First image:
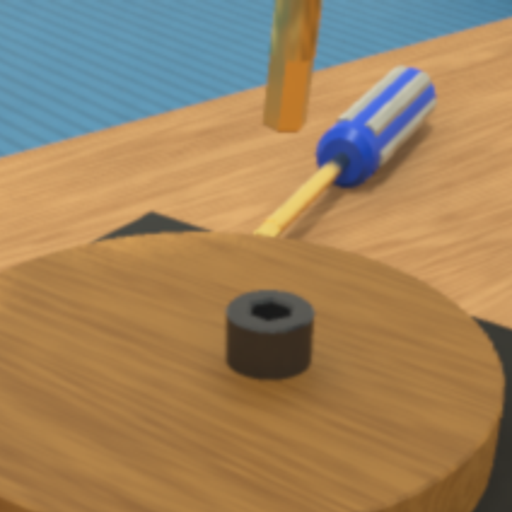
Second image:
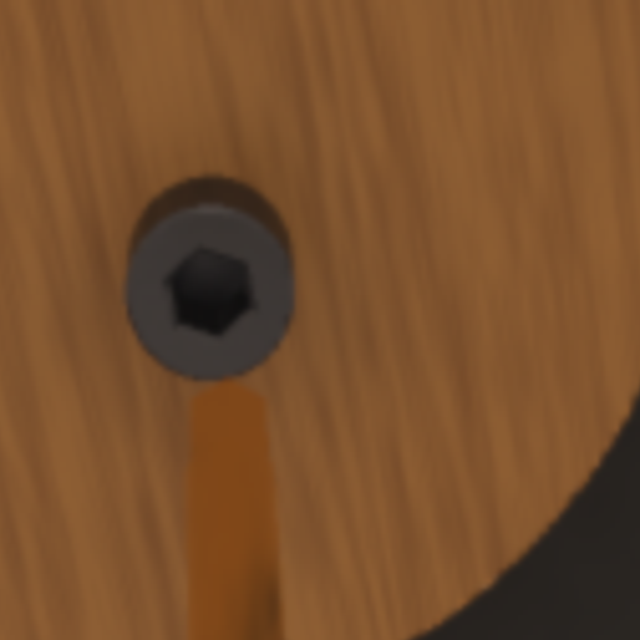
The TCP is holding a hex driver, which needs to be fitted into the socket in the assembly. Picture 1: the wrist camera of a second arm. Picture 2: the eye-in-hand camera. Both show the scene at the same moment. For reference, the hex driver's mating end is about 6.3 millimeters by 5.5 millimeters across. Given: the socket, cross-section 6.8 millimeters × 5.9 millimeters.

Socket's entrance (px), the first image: (270, 308)
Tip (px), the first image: (284, 125)
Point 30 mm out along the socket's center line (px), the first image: (278, 112)
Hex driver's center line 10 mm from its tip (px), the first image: (292, 52)
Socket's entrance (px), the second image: (210, 297)
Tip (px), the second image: (227, 417)
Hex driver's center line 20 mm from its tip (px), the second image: (233, 547)
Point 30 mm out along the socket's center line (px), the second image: (207, 431)
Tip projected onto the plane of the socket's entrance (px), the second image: (228, 294)
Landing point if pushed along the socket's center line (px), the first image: (276, 305)
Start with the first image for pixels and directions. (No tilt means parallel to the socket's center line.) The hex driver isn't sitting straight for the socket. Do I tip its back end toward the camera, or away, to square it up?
Away
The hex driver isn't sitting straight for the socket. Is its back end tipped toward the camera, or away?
Toward
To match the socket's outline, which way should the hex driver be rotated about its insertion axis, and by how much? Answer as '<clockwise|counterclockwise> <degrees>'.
counterclockwise 11
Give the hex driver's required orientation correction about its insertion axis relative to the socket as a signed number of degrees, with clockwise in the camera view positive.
-11°
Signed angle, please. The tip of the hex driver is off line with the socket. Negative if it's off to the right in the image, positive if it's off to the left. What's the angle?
4°
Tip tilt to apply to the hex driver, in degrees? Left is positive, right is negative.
-4°
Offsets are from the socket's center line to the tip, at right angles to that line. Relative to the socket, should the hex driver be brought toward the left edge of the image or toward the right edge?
It should be brought toward the left edge.
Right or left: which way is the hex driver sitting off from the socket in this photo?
right
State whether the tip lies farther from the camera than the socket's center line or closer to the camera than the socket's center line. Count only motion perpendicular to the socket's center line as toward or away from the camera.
Farther
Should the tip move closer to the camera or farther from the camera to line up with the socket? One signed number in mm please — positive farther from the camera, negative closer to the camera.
-1
